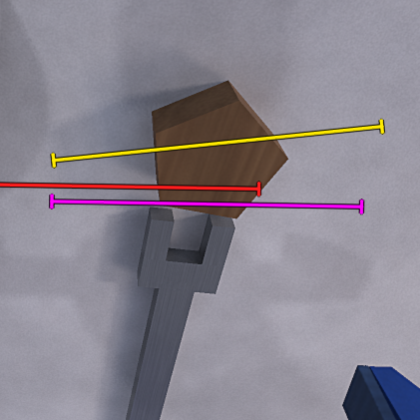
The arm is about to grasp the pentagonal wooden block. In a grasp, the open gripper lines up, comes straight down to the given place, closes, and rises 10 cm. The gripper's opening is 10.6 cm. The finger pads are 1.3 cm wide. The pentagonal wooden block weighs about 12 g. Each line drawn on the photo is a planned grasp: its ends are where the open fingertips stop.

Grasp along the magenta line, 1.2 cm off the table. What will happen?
It's held firmly, and lifts cleanly.
